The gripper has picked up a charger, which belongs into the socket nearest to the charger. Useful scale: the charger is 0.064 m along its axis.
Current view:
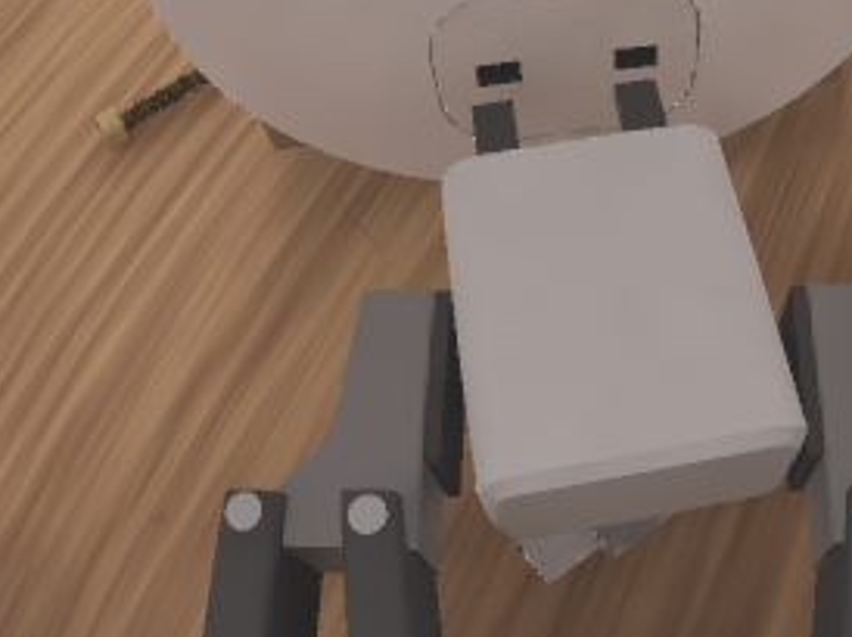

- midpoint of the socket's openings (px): [567, 65]
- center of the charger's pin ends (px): [563, 97]
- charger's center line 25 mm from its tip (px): [590, 228]
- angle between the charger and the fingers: 10.3°
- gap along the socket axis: 7 mm
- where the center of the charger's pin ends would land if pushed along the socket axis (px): [558, 65]
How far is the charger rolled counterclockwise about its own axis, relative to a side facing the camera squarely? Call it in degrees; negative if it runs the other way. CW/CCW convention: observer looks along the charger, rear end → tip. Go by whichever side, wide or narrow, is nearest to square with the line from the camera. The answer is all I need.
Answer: -4.7
